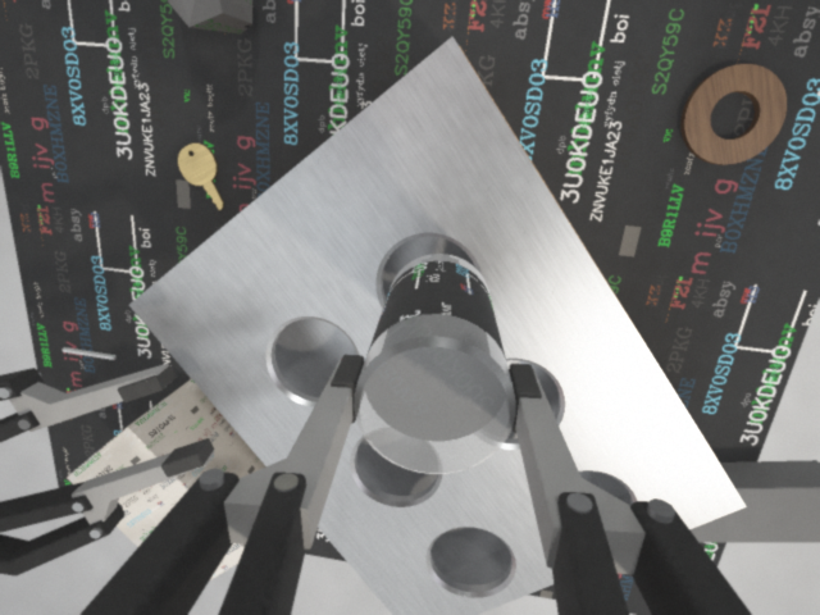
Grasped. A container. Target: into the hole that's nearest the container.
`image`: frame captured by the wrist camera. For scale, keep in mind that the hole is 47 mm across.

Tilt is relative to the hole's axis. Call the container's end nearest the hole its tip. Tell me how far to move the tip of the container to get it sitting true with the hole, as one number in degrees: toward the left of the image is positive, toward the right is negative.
-5°
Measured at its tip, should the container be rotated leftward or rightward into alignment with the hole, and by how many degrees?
Rightward, 5°
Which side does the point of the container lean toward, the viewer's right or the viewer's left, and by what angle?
The viewer's left, 5°
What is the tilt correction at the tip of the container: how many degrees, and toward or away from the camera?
3° away from the camera
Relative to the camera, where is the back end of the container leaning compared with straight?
Away from the camera
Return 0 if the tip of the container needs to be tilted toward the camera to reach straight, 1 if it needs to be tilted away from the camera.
1
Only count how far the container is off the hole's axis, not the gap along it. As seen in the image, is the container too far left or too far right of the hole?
Too far right
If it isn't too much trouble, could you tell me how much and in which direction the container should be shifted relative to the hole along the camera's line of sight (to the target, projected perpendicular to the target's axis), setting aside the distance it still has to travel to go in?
1.6 mm toward the camera
